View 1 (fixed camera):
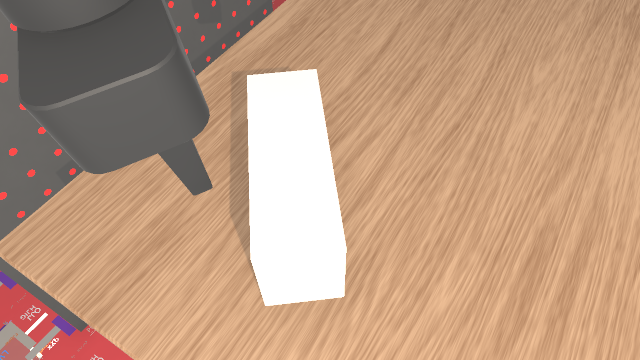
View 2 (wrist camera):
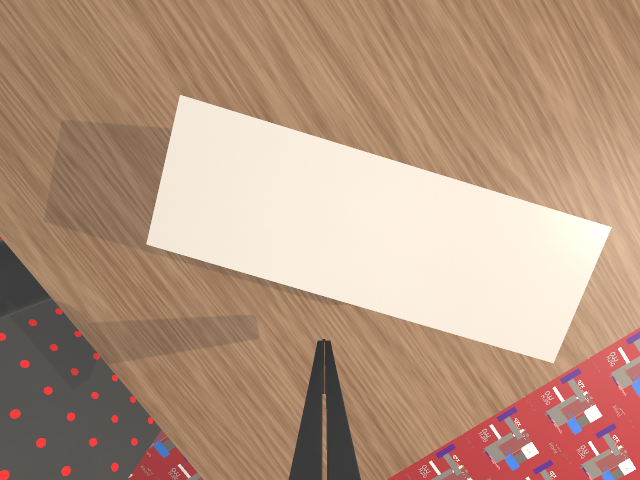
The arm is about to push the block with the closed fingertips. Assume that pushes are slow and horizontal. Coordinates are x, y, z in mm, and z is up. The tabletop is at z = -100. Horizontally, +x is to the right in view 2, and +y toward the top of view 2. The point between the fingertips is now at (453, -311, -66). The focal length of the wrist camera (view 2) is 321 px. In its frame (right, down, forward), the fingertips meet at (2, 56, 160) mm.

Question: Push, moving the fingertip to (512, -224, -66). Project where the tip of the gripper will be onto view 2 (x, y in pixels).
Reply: (453, 175)

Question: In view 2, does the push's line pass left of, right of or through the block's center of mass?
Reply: Right of it

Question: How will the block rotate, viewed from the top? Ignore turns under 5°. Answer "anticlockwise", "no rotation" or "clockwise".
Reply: anticlockwise

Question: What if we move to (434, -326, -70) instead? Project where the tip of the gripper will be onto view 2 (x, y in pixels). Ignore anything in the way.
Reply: (288, 375)

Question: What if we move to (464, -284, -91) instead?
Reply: (344, 286)

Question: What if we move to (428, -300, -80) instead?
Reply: (277, 319)
